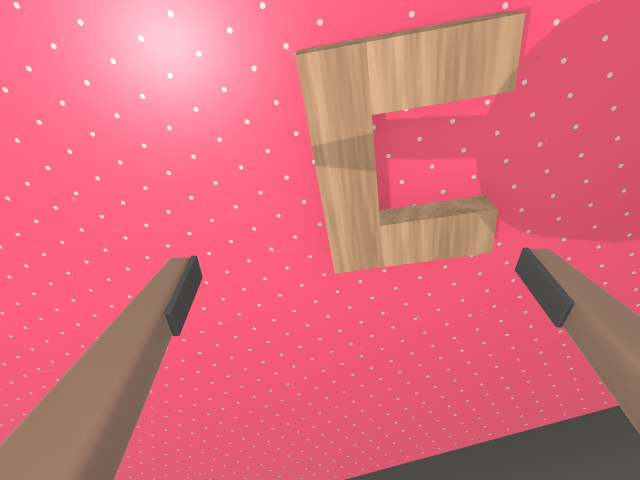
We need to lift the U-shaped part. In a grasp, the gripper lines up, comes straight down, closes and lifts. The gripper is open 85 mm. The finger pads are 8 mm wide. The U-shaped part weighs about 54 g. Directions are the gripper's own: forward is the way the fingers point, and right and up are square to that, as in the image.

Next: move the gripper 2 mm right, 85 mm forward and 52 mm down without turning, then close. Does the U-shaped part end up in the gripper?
No.

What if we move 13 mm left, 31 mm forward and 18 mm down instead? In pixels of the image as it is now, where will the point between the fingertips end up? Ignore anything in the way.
(311, 249)

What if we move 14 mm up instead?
(361, 218)

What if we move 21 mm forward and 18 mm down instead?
(350, 266)
